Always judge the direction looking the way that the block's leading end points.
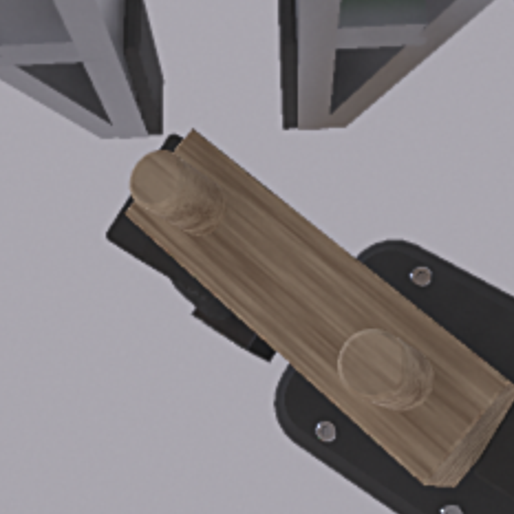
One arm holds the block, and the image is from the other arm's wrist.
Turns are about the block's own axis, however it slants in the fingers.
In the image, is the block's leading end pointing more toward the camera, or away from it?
toward

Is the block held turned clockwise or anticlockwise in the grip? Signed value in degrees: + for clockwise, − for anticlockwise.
-8.8
